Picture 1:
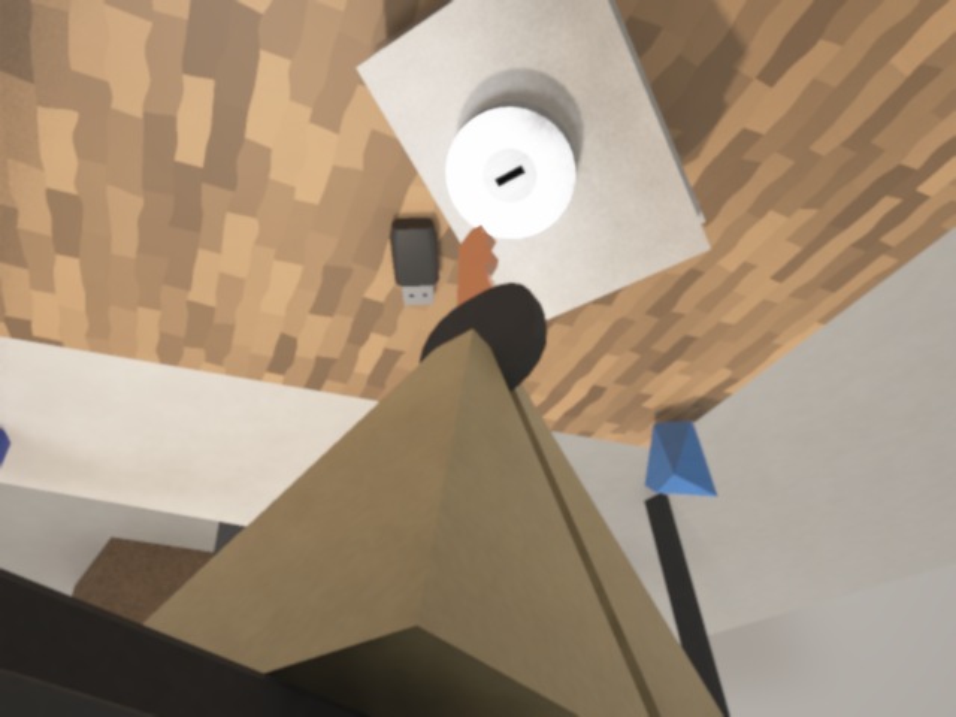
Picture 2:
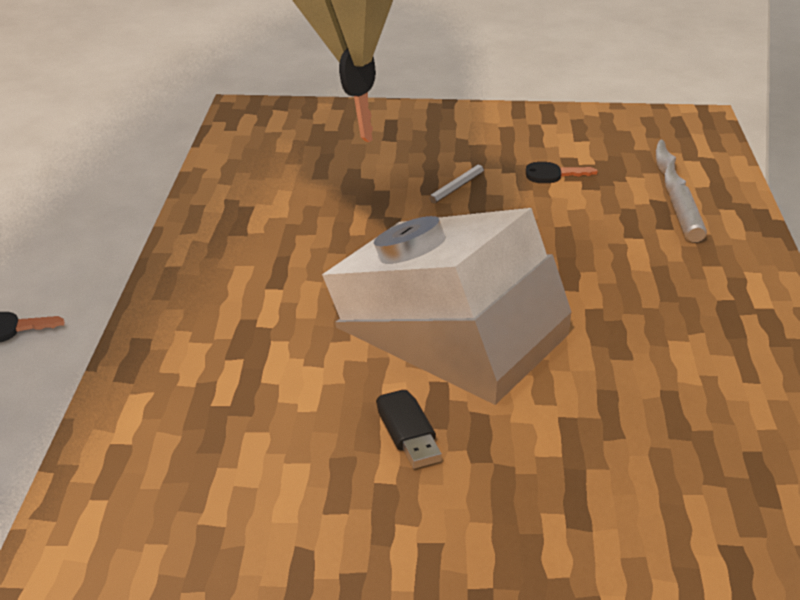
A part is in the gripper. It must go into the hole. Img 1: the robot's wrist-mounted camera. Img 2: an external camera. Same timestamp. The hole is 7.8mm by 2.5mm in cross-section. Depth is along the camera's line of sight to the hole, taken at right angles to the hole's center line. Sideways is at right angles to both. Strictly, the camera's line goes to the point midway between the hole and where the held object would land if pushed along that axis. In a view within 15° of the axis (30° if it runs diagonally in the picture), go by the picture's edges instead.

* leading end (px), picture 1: (479, 230)
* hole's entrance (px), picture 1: (509, 176)
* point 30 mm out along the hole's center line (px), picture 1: (494, 216)
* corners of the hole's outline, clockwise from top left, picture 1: (493, 179), (521, 163), (526, 173), (498, 188)
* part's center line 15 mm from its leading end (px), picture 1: (479, 279)
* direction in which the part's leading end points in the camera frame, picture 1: [0.00, -0.69, 0.72]
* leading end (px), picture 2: (369, 140)
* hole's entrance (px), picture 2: (406, 231)
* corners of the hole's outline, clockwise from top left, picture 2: (399, 234), (409, 227), (413, 227), (402, 234)
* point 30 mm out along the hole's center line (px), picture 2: (382, 168)
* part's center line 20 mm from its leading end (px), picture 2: (361, 96)
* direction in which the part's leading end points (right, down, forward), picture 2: [0.14, 0.87, 0.48]
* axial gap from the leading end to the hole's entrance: 43.2 mm
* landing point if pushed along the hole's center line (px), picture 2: (403, 231)
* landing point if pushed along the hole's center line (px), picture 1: (505, 169)
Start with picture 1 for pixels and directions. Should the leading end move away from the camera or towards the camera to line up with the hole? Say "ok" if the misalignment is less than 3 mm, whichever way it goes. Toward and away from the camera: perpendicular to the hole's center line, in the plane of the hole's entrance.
ok
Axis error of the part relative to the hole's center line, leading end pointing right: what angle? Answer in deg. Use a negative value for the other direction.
-12
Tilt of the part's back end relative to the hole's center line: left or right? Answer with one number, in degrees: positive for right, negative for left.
+12
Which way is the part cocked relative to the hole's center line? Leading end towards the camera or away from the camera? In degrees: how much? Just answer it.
9 degrees towards
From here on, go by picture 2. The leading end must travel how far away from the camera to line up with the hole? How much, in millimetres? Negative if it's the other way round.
-1.3
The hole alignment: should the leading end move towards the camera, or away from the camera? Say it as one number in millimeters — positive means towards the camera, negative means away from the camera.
+1.3
